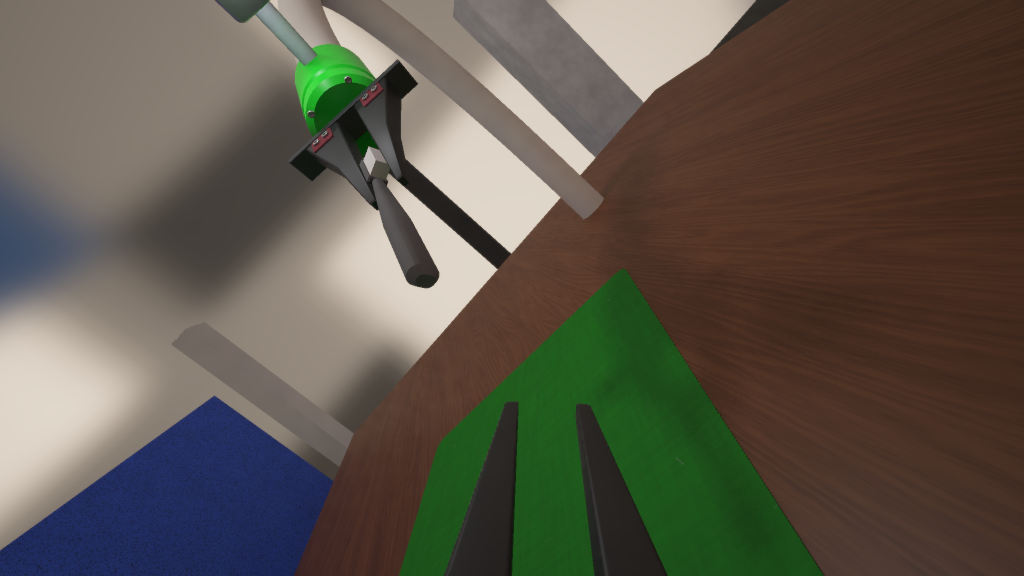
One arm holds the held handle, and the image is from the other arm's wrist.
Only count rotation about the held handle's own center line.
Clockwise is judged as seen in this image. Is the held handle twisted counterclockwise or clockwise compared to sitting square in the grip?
counterclockwise

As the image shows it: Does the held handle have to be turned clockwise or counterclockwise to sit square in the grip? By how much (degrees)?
26 deg clockwise
